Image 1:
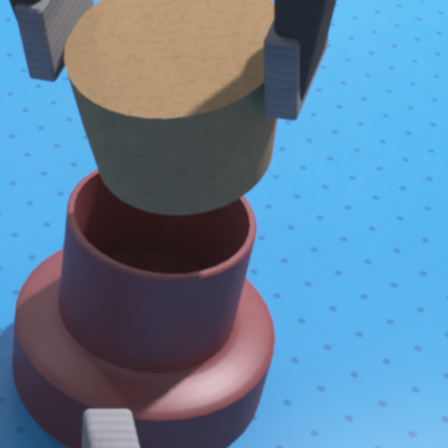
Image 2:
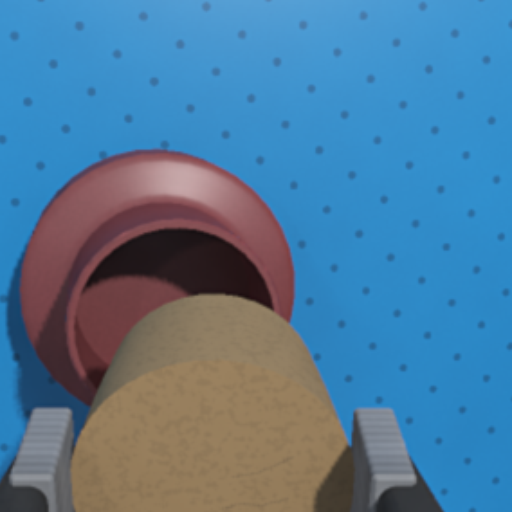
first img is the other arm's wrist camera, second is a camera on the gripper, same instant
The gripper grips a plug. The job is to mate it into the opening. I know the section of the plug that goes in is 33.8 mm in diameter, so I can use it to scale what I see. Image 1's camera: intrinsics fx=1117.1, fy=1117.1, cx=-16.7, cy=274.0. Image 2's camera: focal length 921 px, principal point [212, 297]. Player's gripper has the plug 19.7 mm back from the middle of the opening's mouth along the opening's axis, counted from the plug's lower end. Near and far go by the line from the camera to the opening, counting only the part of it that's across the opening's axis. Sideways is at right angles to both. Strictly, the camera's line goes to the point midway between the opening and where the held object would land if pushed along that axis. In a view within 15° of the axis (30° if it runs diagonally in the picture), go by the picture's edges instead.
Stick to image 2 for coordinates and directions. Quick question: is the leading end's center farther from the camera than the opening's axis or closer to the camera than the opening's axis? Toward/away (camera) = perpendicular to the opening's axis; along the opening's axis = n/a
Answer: farther

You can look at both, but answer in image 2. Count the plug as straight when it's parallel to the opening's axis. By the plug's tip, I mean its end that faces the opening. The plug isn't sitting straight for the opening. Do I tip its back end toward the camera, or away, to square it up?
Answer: Toward

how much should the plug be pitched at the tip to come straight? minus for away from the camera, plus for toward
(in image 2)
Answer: -8°

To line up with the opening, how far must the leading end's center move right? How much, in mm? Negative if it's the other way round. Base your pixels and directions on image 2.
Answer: -1.2

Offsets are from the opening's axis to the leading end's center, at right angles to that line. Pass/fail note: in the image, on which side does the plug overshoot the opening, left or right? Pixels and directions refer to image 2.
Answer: Right

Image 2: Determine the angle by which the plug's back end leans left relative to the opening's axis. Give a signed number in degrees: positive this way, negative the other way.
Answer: 12
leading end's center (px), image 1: [183, 150]
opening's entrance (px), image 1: [161, 213]
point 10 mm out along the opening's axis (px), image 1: [168, 173]
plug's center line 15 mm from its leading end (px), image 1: [177, 87]
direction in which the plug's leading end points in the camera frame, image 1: [0.20, 0.63, 0.75]
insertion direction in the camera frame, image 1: [-0.02, 0.73, 0.69]
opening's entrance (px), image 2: [176, 327]
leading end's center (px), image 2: [212, 389]
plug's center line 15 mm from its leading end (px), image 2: [212, 443]
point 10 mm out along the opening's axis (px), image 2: [182, 343]
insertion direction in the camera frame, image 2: [-0.14, -0.21, 0.97]
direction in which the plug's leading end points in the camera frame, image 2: [0.00, -0.40, 0.92]
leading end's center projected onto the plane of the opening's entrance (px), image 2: [196, 353]
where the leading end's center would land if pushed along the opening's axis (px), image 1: [169, 233]
